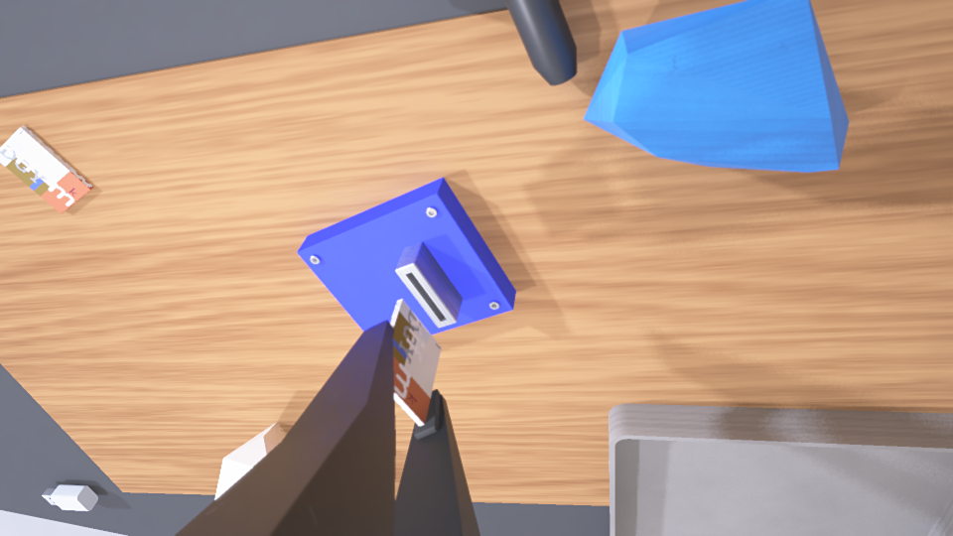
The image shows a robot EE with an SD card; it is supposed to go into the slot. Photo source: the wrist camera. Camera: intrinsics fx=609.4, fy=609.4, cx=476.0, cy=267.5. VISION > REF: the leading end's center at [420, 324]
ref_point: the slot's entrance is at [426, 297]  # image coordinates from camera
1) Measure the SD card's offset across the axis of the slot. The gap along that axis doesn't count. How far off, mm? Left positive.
-0.8 mm
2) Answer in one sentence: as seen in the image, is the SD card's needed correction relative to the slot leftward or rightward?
Its needed correction is leftward.
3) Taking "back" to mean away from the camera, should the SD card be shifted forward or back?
back
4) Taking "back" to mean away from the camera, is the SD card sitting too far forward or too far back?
too far forward
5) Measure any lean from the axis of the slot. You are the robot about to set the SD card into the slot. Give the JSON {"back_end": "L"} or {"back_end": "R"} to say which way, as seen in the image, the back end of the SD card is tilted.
{"back_end": "R"}
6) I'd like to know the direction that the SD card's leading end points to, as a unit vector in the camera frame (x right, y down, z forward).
[0.11, -0.62, 0.77]
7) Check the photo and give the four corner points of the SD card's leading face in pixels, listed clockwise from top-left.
[397, 300], [402, 298], [441, 347], [436, 348]
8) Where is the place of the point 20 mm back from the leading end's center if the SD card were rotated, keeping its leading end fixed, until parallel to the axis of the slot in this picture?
[405, 369]
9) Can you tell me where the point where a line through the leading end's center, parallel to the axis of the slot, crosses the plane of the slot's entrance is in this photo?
[434, 280]
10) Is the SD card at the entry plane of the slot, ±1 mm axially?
No
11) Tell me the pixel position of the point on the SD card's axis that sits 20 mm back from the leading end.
[407, 370]
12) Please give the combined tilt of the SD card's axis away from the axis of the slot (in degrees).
2
